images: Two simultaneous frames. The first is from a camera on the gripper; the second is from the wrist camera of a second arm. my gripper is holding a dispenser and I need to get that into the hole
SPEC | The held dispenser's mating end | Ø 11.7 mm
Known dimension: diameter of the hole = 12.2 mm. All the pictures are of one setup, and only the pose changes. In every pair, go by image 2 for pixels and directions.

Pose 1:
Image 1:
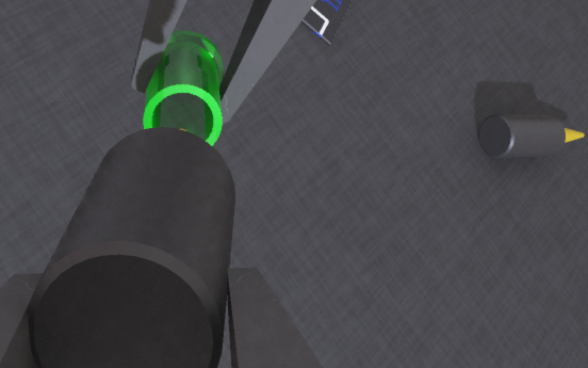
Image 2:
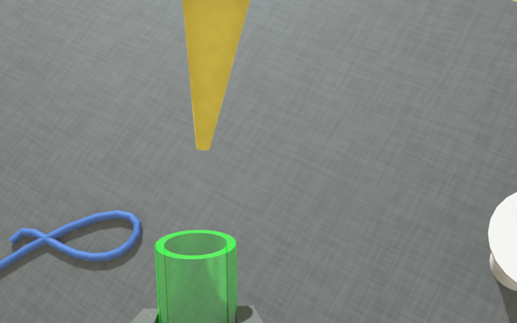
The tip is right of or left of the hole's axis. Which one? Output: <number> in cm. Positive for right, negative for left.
0.18
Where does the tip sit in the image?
(202, 148)
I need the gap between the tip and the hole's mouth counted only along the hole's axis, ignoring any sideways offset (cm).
1.93 cm

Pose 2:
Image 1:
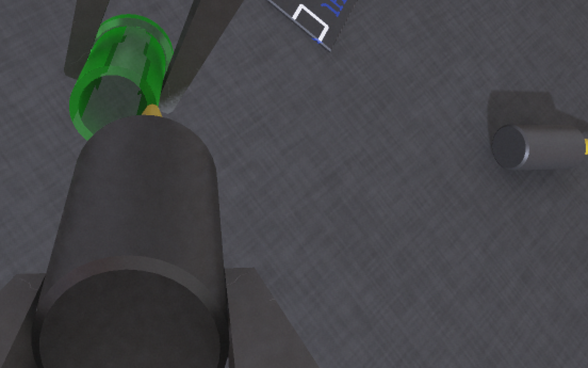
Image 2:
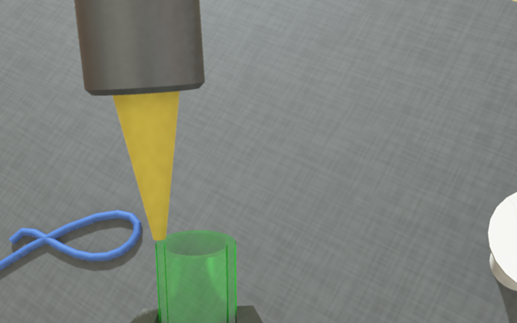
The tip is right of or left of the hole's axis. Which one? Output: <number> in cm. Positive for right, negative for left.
-0.67
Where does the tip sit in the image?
(159, 238)
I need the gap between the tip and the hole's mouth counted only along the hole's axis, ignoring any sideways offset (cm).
0.22 cm

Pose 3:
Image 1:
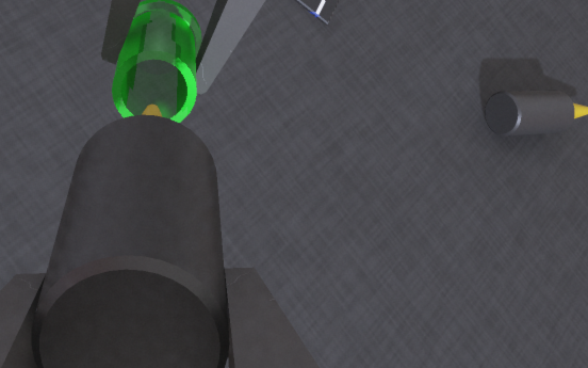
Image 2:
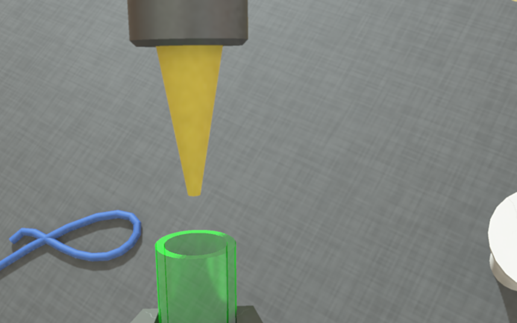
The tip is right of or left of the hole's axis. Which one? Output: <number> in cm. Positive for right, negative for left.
0.00
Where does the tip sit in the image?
(194, 194)
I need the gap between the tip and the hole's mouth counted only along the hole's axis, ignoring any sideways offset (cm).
0.97 cm

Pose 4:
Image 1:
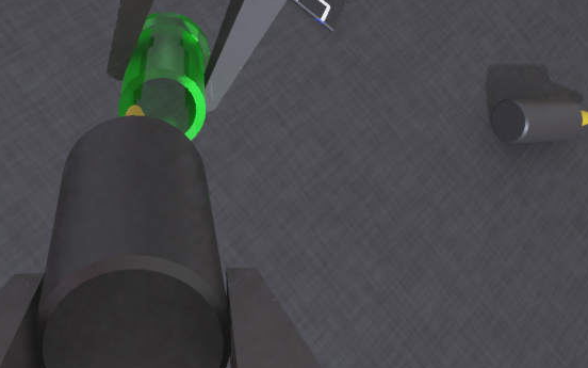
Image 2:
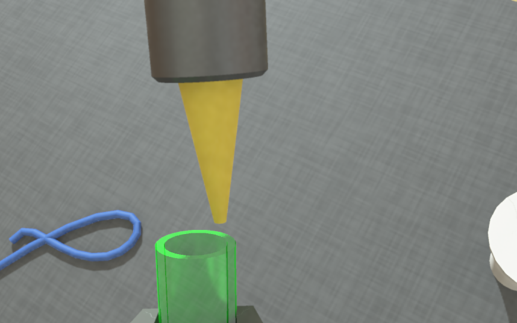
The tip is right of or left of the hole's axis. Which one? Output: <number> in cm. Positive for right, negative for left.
0.48
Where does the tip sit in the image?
(220, 221)
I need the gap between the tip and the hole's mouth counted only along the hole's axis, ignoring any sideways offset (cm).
0.42 cm
